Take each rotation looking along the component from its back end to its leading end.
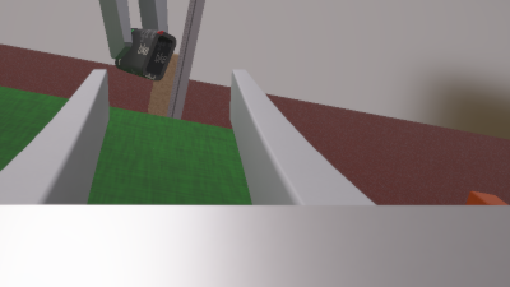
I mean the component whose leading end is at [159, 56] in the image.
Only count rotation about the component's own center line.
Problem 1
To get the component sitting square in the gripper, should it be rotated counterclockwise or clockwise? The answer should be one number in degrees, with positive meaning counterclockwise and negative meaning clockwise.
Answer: -17
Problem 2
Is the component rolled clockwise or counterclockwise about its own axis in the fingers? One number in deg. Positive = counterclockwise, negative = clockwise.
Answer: 17
